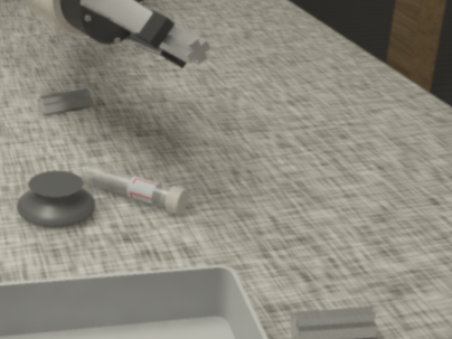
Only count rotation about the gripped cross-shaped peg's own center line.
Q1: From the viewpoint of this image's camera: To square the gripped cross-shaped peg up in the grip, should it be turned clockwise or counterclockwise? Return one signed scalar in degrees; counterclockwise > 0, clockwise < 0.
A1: 22
